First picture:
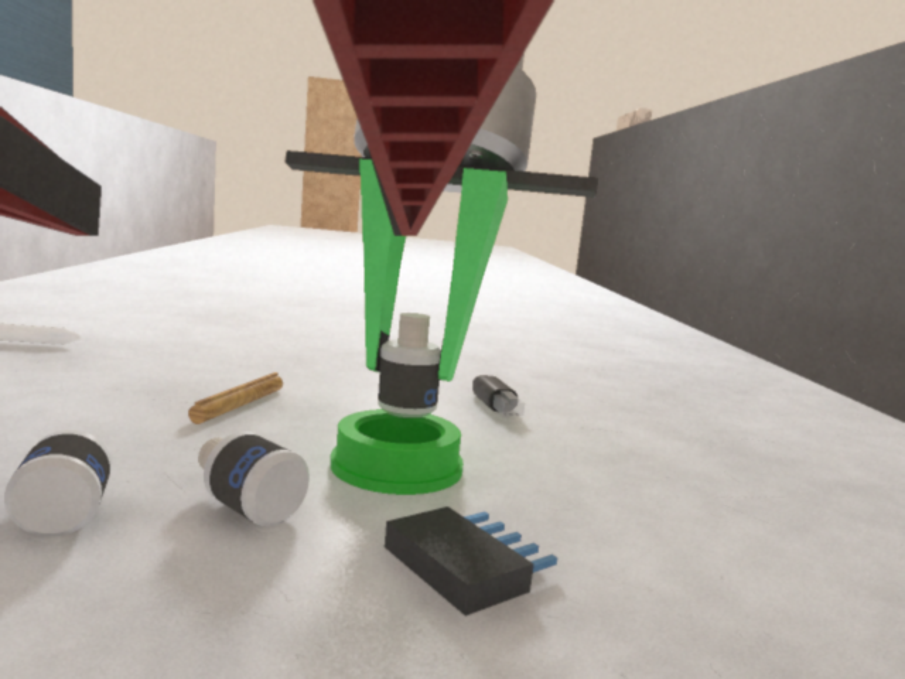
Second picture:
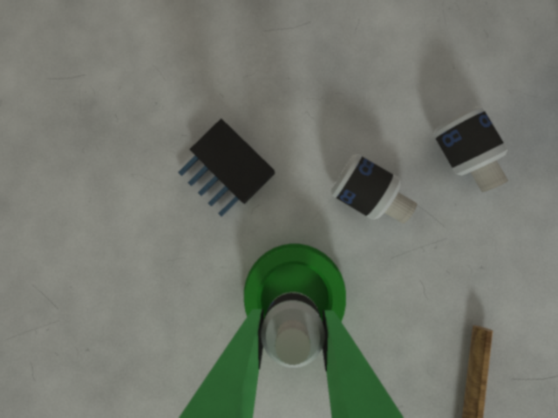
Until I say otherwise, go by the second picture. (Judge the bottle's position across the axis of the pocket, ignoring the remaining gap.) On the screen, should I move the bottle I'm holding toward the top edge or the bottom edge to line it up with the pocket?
top
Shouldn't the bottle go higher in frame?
Yes
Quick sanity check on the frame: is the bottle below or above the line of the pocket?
Below
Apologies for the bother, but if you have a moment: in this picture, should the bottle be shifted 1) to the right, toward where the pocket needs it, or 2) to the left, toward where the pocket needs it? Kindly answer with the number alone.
1
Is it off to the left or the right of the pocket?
left
